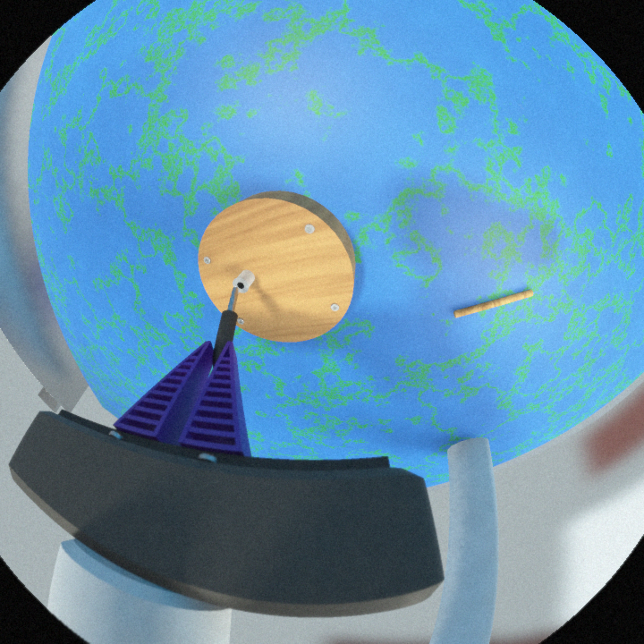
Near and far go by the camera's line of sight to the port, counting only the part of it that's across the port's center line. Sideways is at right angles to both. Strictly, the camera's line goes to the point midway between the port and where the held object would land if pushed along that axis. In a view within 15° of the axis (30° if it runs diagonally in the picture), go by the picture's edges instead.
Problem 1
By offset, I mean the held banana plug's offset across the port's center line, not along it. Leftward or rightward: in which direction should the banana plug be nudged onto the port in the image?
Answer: Rightward
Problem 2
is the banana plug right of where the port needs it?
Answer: no
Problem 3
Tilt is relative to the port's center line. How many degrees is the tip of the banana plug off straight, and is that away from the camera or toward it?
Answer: 6°, toward the camera
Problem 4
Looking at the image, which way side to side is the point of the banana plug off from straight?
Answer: Left
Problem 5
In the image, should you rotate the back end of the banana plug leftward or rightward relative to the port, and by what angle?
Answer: Leftward, 19°
